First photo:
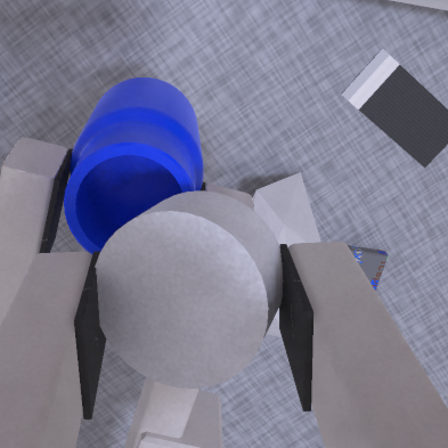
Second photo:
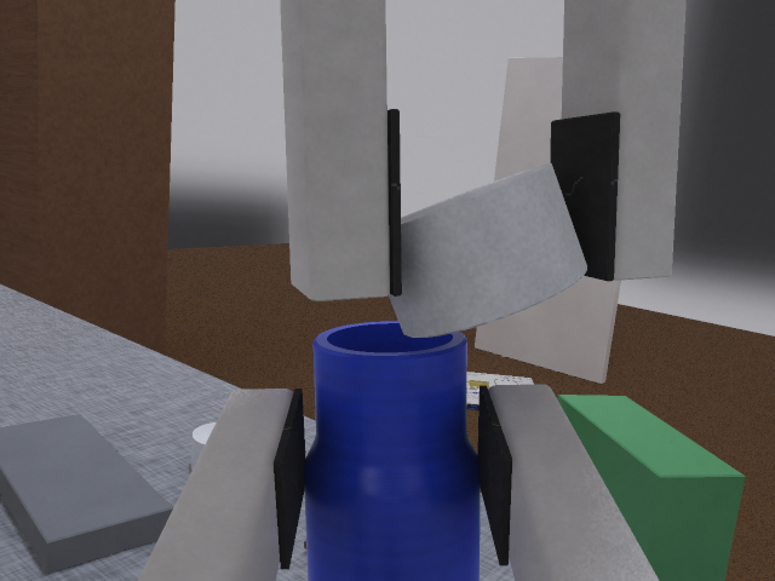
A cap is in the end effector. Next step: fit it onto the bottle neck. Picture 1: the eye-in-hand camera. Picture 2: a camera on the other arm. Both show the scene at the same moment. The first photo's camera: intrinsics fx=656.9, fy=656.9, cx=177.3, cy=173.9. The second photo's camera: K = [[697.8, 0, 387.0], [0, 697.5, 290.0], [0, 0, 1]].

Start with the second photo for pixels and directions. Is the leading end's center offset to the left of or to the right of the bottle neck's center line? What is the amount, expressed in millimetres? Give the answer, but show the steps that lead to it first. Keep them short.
Leading end at (493, 299), bottle neck at (389, 336)
Gap along the axis ≈ 7.3 mm
Pushed straight on, it lands at (492, 343)
Its miss has a component of 102.7 px right
Scale that way ≈ 5.96 px/mm
Offset = 102.7 / 5.96 = 17.2 mm
So: right, 17.2 mm

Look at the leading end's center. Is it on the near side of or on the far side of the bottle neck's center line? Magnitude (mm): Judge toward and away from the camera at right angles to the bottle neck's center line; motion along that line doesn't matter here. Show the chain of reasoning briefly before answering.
The second photo: leading end at (493, 299), bottle neck at (389, 336)
The first photo: leading end at (205, 269), bottle neck at (130, 207)
Let g be the gap along the axis, d the offset away from the second photo's camera, and s the offset to the right in the second photo
s ≈ 17.2 mm
In the second photo it looks 5.8 mm out along the axis: 0.97 g + 0.23 d - 0.02 s = 5.8
In the first photo it looks 9.2 mm out along the axis: 0.36 g - 0.92 d + 0.14 s = 9.2
Solving: g = 7.4 mm, d = -4.5 mm
So: near side, 4.5 mm

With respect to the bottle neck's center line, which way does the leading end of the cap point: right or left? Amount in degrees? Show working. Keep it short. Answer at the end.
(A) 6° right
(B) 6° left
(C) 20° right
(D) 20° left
Leading end at (493, 299)
10 mm back along its center line: (472, 242)
If it were straight, that would be at (493, 238)
The difference has a component of 21.7 px left
At about 6.28 px/mm, that's 21.7 / 6.28 = 3.5 mm
Its tail end leans asin(3.5 / 10) = 20° that way, so its leading end points right
So: C
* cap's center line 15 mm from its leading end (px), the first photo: (180, 296)
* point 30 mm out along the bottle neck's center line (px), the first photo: (117, 275)
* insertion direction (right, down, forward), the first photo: [0.00, -0.30, 0.95]
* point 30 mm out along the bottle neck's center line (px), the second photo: (387, 160)
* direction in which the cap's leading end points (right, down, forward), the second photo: [0.36, 0.92, 0.13]
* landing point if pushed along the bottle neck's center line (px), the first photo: (203, 253)
